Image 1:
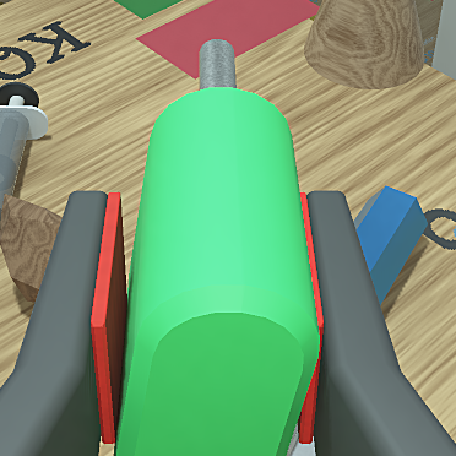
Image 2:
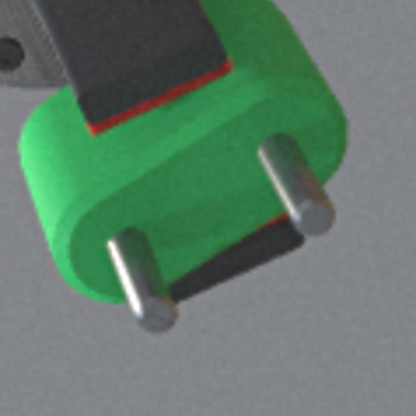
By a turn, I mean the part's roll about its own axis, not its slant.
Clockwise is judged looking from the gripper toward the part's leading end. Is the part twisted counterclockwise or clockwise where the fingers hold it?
Clockwise
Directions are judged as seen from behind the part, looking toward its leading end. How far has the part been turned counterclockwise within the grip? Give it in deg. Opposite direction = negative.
-9
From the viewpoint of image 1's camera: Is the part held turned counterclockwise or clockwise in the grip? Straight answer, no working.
Clockwise
